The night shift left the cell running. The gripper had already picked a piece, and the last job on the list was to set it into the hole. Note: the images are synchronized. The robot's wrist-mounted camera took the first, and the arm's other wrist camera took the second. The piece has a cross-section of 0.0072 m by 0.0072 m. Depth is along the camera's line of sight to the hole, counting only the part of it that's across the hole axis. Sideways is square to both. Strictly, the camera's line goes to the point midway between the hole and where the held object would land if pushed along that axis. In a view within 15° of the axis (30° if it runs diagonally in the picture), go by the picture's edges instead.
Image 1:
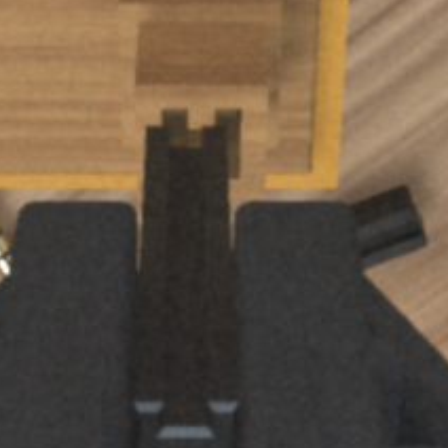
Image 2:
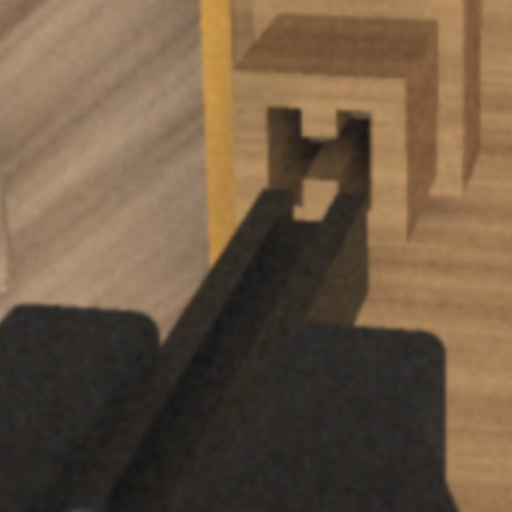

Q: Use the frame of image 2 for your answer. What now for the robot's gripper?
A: Shift the piece 2.6 mm left and 1.7 mm toward the camera. Then guide it straight in.
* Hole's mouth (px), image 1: (201, 144)
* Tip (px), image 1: (185, 158)
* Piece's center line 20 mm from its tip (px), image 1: (185, 277)
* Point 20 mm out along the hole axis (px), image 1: (203, 255)
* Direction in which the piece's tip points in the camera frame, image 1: [0.00, -0.53, 0.85]
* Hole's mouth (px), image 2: (319, 158)
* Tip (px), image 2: (317, 237)
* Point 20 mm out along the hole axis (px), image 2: (252, 271)
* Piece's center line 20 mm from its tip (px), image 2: (245, 369)
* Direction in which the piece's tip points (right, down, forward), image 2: [0.15, -0.31, 0.94]
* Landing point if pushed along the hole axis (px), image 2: (340, 196)
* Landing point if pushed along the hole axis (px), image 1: (185, 118)
